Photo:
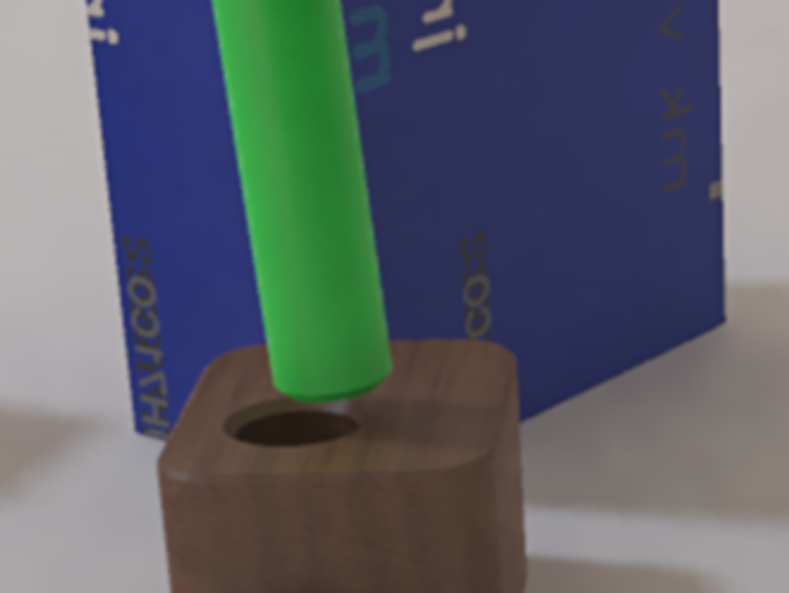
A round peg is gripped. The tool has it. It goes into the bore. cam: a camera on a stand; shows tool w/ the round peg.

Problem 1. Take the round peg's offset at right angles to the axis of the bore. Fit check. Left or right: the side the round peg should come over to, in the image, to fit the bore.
Left
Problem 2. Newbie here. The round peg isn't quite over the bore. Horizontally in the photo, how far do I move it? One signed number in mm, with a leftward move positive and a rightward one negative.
+6 mm
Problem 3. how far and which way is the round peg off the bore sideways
6 mm right
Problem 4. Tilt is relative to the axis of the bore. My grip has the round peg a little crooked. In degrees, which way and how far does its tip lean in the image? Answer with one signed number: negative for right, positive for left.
-4°
